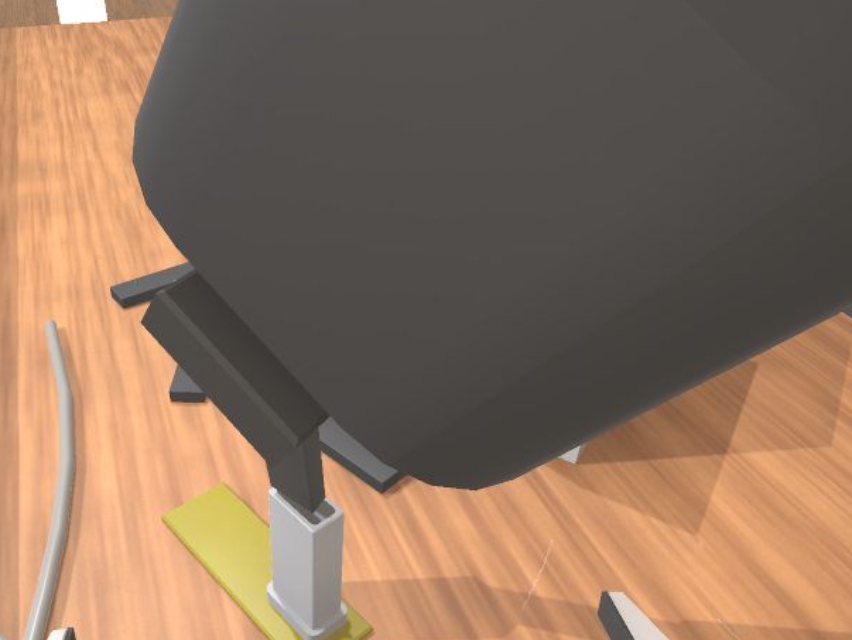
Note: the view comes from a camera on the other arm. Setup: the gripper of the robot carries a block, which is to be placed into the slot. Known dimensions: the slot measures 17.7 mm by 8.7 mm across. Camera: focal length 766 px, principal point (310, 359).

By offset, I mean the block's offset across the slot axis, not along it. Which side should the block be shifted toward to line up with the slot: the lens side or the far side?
the lens side
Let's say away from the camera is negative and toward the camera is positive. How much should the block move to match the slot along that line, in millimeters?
+1 mm
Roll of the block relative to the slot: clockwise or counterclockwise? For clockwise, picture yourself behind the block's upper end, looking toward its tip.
Counterclockwise
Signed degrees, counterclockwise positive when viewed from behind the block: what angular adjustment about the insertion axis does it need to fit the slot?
-13
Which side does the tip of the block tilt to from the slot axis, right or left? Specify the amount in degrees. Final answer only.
4° right
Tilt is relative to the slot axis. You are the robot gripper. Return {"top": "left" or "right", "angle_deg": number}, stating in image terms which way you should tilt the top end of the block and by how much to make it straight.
{"top": "right", "angle_deg": 4}
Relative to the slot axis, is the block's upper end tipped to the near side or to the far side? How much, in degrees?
18° to the near side
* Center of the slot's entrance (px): (305, 500)
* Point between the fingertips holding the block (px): (274, 402)
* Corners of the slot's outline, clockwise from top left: (274, 490), (297, 476), (337, 511), (314, 526)
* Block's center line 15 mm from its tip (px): (293, 466)
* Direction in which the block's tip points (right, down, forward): [0.06, 0.58, 0.81]
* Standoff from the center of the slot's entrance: 2 mm
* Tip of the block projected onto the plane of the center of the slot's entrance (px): (298, 497)
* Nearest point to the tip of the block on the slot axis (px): (305, 495)
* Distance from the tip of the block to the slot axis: 3 mm
